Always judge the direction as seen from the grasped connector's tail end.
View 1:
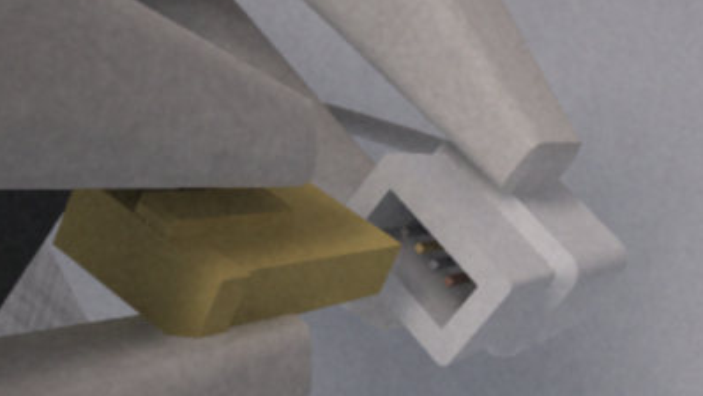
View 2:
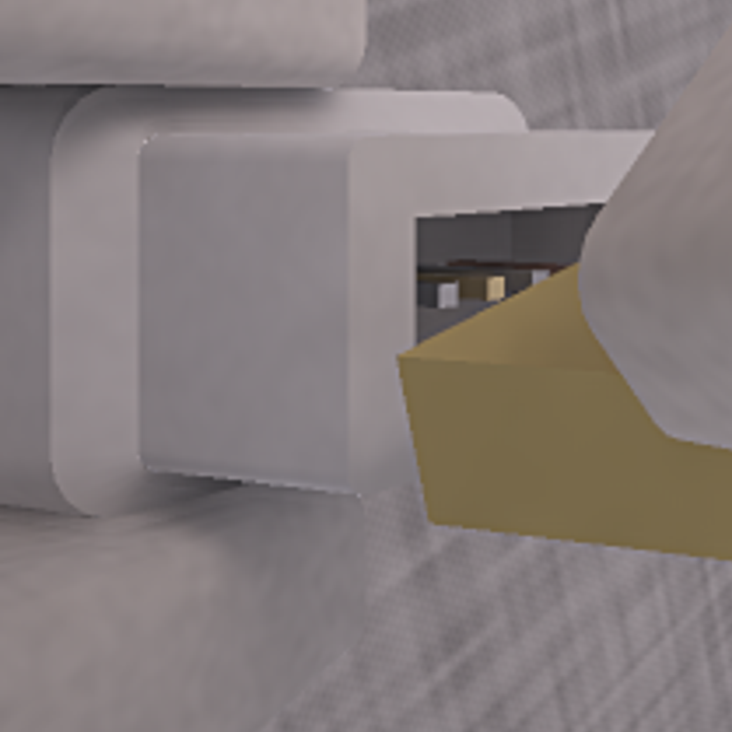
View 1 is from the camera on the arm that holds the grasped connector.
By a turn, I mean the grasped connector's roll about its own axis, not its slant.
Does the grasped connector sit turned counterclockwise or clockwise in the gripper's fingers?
Clockwise
